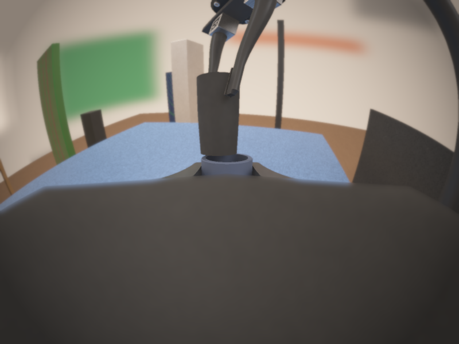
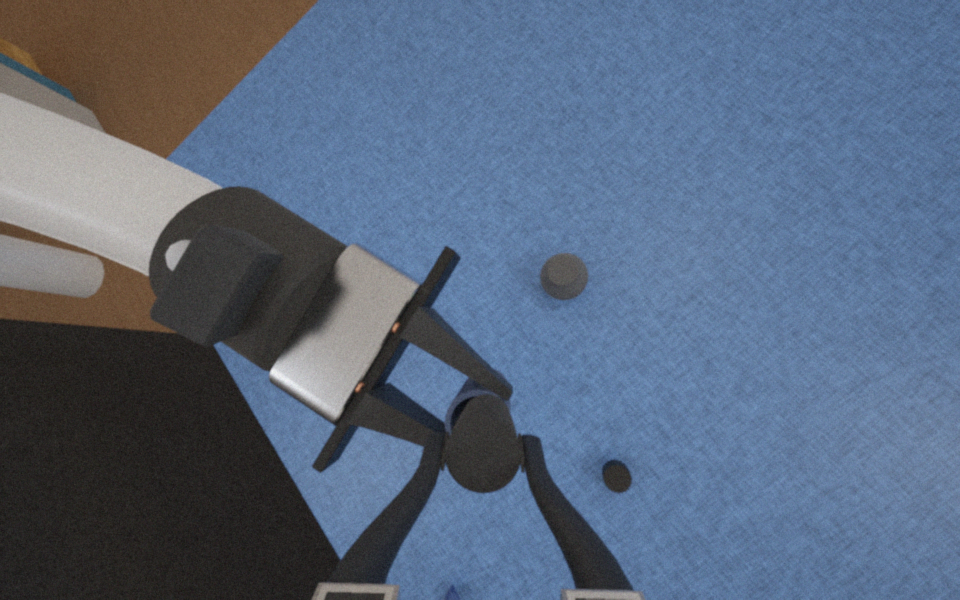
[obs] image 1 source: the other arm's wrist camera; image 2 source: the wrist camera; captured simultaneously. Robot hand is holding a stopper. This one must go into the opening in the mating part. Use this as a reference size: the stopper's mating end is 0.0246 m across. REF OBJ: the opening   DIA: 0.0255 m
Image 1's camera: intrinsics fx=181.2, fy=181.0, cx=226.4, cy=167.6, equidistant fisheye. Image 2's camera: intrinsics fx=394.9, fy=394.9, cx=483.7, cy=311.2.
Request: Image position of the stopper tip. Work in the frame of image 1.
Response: (218, 152)

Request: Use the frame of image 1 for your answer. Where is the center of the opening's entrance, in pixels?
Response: (226, 157)

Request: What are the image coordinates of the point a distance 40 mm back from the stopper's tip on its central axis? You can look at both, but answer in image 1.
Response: (218, 87)

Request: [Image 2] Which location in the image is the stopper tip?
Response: (486, 418)

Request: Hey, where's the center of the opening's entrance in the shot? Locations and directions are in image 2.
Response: (477, 423)

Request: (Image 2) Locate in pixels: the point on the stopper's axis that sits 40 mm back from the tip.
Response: (483, 449)

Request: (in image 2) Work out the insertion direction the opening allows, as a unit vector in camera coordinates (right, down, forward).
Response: [0.06, 0.01, 1.00]

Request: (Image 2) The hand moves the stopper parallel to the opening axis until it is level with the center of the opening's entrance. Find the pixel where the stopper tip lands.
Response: (486, 417)

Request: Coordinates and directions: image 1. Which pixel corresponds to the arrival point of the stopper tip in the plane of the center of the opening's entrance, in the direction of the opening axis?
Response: (218, 156)

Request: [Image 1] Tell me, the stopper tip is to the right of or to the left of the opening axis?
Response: Left

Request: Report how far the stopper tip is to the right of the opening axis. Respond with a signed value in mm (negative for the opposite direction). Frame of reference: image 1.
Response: -4.9

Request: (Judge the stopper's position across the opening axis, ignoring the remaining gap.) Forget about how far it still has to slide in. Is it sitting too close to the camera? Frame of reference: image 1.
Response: No

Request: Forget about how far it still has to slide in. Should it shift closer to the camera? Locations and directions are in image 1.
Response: Yes

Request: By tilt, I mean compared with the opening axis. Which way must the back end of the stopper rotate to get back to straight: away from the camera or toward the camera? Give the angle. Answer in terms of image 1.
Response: Toward the camera, 2°

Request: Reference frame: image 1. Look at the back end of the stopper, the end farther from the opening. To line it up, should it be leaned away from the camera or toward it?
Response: Toward it

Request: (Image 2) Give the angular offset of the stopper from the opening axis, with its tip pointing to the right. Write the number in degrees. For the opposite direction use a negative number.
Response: -2

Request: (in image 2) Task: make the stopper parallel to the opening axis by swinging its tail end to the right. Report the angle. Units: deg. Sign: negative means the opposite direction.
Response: -2
